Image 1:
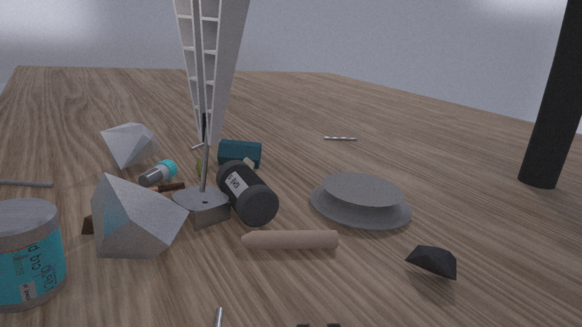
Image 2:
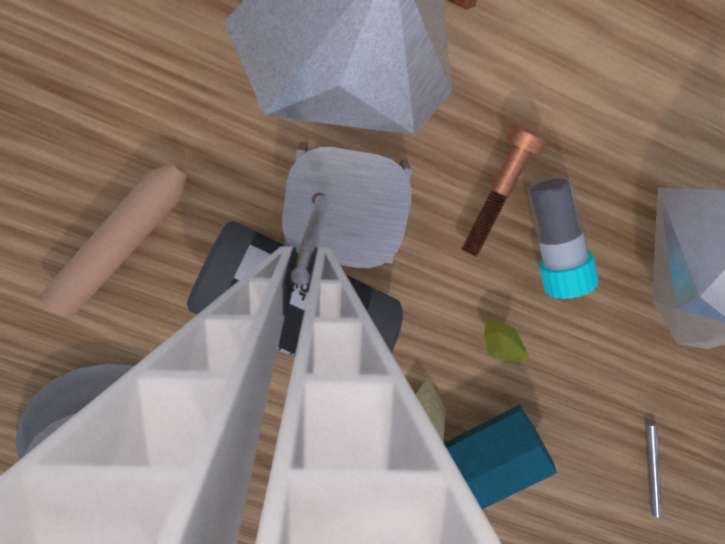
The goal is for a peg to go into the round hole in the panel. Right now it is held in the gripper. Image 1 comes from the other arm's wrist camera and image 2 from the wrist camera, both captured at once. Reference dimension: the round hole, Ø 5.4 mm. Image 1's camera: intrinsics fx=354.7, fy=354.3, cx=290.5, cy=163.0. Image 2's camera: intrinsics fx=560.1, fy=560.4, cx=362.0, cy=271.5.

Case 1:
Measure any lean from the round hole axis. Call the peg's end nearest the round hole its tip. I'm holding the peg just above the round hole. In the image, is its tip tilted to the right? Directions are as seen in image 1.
No

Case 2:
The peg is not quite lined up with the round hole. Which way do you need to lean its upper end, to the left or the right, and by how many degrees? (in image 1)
To the left, 5°

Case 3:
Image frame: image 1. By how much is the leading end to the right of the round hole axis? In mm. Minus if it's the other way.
-3

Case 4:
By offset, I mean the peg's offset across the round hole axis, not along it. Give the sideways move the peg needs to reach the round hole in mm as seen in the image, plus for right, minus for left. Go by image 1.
+3 mm

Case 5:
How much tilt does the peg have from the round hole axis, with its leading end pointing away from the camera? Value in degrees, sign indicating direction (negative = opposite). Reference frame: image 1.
-1

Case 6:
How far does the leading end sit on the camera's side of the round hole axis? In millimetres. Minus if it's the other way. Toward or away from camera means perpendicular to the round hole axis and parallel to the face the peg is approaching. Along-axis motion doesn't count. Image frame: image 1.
0

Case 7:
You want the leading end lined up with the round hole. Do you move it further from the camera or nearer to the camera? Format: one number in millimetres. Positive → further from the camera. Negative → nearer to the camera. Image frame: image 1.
0

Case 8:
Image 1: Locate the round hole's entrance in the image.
[205, 202]

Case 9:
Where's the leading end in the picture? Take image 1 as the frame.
[202, 191]

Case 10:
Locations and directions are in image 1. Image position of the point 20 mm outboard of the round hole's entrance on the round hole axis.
[205, 182]

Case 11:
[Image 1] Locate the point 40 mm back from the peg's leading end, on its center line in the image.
[206, 149]

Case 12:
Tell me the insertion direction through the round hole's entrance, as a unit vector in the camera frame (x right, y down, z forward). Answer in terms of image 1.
[-0.09, 0.93, 0.36]

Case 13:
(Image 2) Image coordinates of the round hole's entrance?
[319, 200]

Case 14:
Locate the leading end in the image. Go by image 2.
[322, 202]

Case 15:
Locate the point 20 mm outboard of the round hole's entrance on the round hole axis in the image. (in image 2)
[316, 215]

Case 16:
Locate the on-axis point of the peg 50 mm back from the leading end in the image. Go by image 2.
[304, 260]

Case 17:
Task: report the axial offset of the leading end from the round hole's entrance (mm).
11 mm

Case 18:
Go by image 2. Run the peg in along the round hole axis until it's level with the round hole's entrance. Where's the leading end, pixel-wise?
[323, 194]

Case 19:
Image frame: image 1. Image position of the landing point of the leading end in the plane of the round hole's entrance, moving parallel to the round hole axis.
[202, 202]
